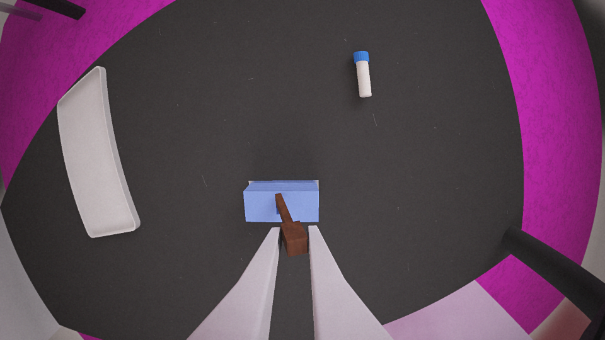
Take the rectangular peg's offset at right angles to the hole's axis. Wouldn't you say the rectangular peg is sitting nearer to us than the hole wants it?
Yes
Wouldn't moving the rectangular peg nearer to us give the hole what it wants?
No
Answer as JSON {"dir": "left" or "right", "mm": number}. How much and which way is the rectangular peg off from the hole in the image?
{"dir": "left", "mm": 4}
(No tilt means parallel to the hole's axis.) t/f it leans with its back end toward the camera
false
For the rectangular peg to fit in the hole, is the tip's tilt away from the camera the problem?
No
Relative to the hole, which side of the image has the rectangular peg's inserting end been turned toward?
Left
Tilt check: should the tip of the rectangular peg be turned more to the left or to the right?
right
